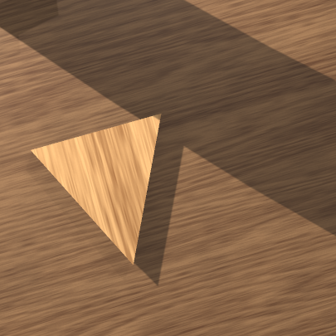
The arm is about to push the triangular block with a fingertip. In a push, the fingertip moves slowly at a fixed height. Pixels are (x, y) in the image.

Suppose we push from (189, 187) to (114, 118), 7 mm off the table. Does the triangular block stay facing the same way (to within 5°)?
No.
